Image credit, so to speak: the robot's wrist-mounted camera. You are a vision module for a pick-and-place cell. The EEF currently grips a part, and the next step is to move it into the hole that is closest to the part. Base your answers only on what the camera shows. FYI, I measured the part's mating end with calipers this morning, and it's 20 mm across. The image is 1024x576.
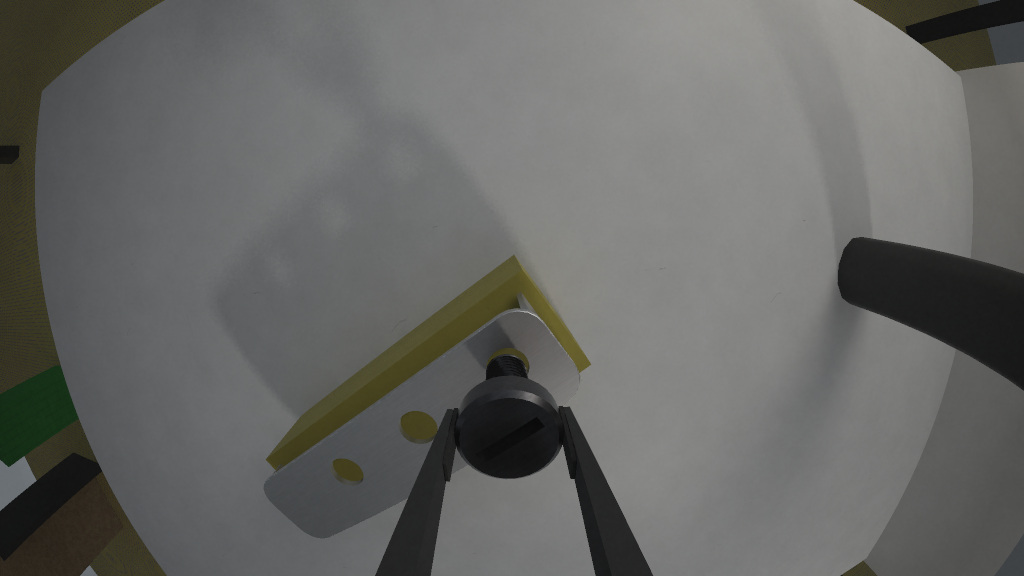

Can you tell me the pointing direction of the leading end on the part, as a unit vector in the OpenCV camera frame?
[-0.03, -0.20, 0.98]
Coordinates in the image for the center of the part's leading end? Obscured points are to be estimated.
(506, 372)
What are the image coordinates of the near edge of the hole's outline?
(505, 348)
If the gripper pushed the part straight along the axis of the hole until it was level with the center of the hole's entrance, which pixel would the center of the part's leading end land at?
(506, 367)
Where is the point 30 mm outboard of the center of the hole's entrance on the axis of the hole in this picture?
(511, 396)
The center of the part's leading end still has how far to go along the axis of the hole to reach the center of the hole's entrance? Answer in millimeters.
5.5 mm
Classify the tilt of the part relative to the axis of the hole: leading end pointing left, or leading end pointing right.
right
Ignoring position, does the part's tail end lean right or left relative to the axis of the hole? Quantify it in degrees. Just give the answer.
left, 2°
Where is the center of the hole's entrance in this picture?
(507, 368)
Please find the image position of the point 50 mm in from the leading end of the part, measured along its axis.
(508, 427)
